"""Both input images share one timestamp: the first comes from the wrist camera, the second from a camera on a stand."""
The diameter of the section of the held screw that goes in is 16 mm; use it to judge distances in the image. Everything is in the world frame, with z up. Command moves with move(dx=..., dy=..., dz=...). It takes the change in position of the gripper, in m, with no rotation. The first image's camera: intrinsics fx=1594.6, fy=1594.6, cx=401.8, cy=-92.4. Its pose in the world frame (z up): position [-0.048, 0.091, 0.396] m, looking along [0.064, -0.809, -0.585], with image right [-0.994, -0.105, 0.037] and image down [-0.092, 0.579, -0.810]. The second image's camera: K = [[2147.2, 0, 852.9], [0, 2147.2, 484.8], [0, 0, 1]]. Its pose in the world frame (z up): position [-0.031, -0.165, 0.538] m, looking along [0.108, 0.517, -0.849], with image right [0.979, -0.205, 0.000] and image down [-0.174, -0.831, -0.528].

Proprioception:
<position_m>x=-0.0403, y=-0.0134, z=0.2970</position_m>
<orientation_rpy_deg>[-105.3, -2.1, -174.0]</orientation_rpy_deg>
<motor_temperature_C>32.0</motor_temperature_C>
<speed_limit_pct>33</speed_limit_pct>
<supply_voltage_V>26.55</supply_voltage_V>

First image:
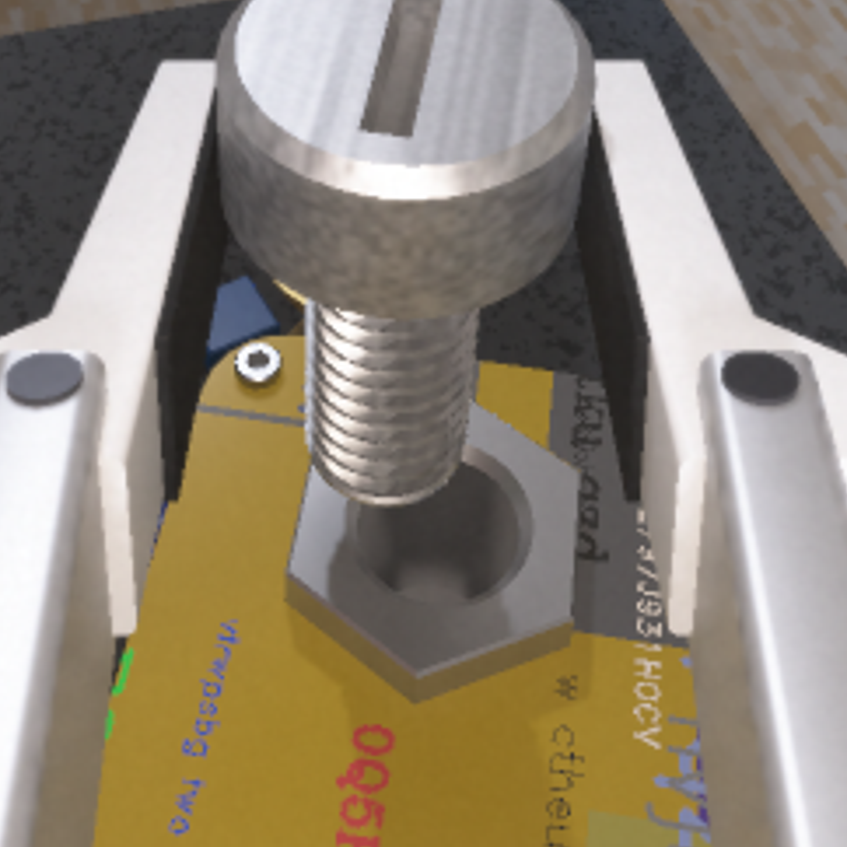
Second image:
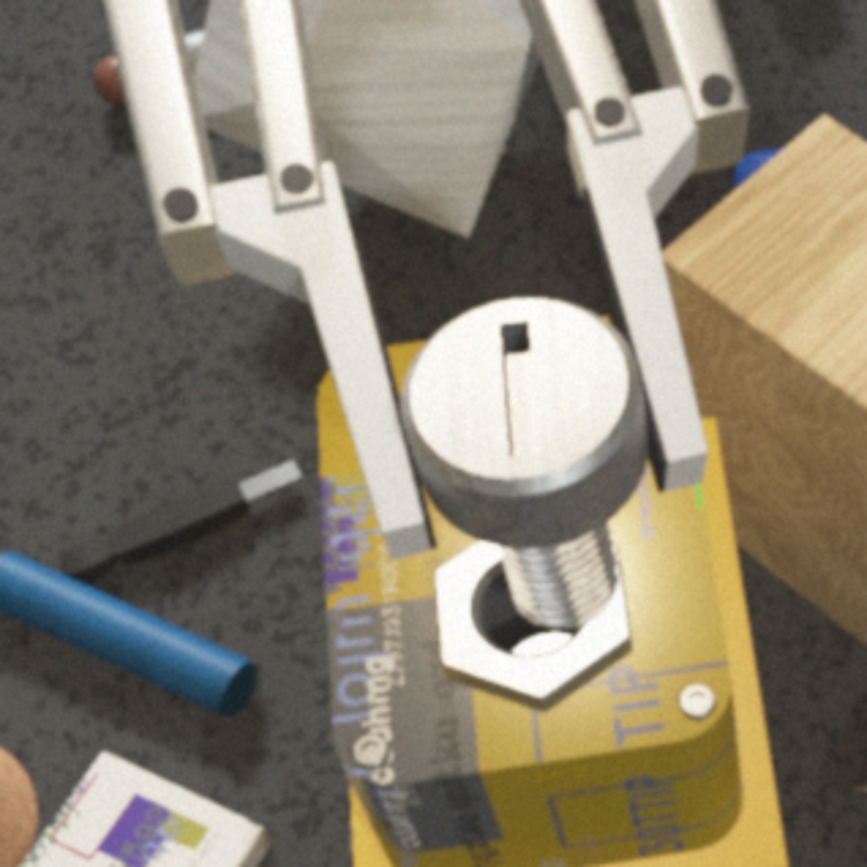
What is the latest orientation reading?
[-105.3, -2.1, -174.0]
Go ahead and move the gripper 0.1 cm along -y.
move(dx=0.0000, dy=-0.0010, dz=0.0000)
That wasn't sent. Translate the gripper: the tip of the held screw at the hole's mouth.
move(dx=-0.0059, dy=0.0026, dz=-0.0083)
